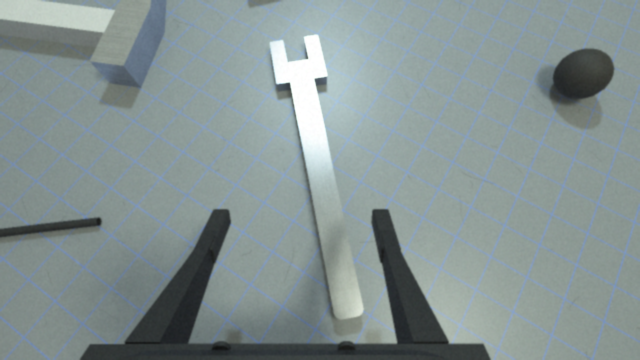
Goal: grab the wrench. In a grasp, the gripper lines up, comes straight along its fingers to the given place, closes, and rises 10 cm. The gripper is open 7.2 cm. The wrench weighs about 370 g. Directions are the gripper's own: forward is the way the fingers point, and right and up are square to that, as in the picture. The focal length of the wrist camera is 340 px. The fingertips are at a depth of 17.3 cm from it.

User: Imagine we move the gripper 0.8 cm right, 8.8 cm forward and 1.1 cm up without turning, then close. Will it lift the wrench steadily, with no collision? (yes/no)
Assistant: no

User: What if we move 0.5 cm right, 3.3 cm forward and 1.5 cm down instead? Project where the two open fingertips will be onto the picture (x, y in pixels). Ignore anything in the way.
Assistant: (254, 205) and (371, 205)

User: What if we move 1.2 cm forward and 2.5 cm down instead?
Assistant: (241, 239) and (365, 239)
